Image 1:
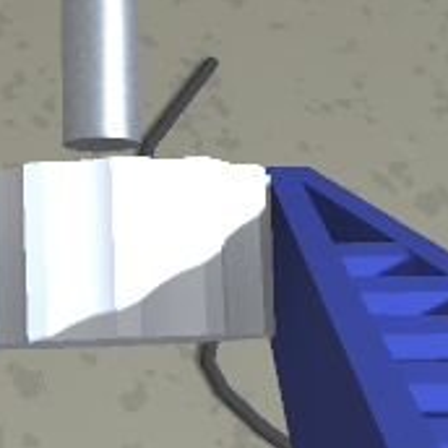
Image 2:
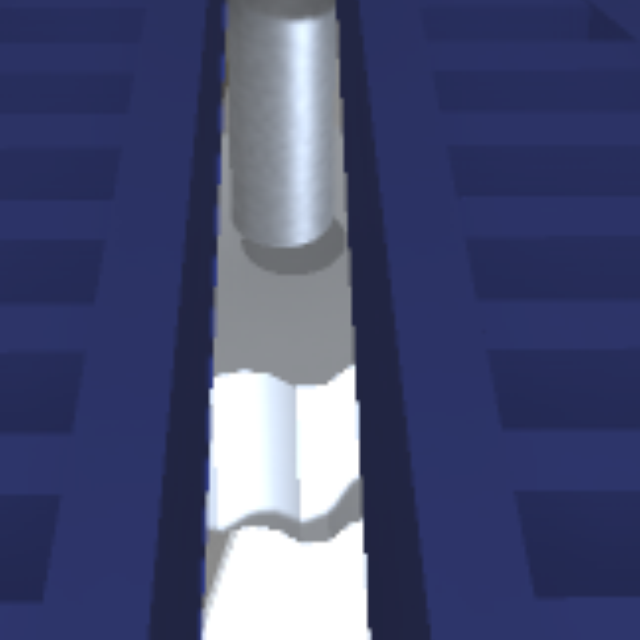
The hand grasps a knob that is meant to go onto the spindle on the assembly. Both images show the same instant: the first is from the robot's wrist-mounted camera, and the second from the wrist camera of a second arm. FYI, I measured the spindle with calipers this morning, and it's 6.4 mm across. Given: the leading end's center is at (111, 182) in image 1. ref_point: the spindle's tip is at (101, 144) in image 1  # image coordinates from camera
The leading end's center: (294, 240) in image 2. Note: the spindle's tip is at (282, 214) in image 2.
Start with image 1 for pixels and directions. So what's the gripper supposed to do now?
Shift the knob 0.8 mm left and 1.1 mm towards the camera. Then guide it straight on.
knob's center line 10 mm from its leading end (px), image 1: (115, 303)
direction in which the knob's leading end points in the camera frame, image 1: [-0.04, -0.99, 0.13]
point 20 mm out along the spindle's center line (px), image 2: (282, 447)
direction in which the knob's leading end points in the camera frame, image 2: [-0.02, -0.86, -0.51]
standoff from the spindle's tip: 3.0 mm
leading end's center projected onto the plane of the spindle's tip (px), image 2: (294, 203)
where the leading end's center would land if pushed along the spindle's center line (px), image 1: (110, 147)

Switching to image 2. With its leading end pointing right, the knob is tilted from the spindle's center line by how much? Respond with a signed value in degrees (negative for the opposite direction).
-1.5

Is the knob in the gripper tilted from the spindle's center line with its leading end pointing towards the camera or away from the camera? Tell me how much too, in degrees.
towards, 1.2 deg
